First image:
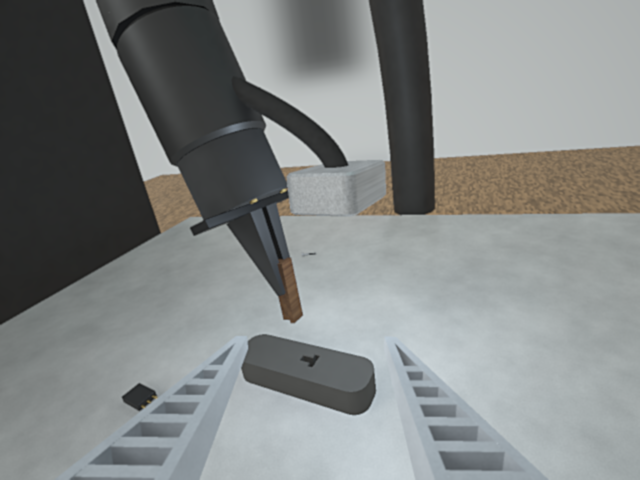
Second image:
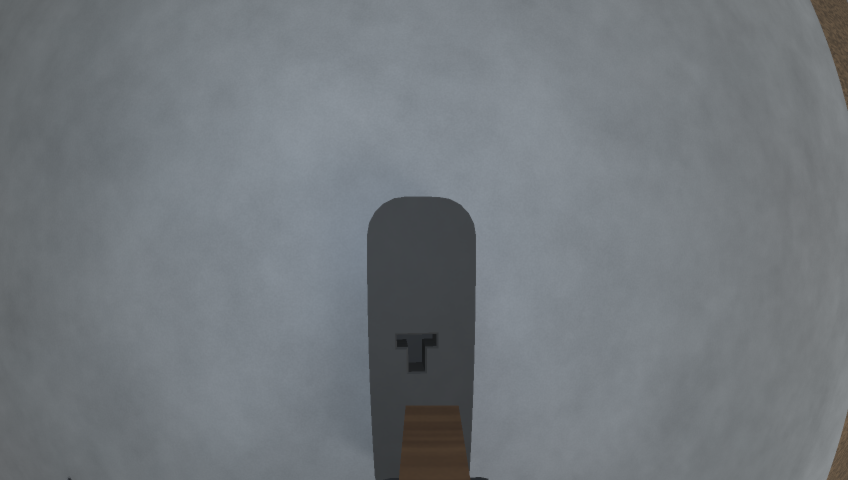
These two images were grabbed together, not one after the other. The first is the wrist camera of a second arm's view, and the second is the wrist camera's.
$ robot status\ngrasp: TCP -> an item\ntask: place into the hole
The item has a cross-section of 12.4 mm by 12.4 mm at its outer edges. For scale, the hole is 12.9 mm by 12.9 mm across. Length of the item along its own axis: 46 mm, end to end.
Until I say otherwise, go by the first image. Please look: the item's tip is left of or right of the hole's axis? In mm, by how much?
6.5 mm left

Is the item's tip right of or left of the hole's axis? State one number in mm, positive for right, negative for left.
-6.5

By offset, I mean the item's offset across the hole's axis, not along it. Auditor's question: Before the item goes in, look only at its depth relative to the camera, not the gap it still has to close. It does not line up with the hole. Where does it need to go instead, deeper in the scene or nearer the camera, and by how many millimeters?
Nearer the camera, 4.5 mm

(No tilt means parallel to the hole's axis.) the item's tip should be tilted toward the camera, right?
no
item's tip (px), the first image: (292, 318)
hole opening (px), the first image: (308, 359)
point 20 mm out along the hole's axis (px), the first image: (304, 338)
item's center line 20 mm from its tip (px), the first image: (286, 293)
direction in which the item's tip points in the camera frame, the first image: [0.18, 0.95, 0.25]
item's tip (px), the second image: (431, 426)
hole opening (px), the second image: (416, 353)
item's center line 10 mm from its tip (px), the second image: (432, 451)
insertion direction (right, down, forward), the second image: [-0.11, 0.01, 0.99]
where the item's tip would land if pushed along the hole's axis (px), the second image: (417, 376)
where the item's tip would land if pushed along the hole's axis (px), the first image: (299, 357)
